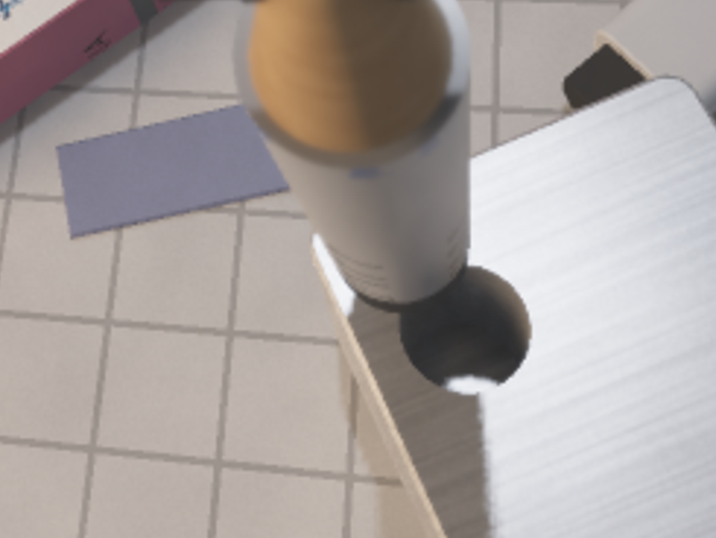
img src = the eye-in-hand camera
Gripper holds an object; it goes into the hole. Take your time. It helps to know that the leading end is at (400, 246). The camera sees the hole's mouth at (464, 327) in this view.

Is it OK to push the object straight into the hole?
Not yet. Tilt the object's back end 6 deg toward the top of the picture, pivoting on its leading end. Shift the object 8.1 mm right and 6.7 mm toward the bottom of the picture. Then guide it straight in.
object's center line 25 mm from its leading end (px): (392, 215)
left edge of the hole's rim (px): (399, 330)
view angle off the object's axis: 9 deg
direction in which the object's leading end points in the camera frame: [0.23, 0.32, 0.92]
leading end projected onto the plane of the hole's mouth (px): (404, 285)
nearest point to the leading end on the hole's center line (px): (466, 291)
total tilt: 6 deg
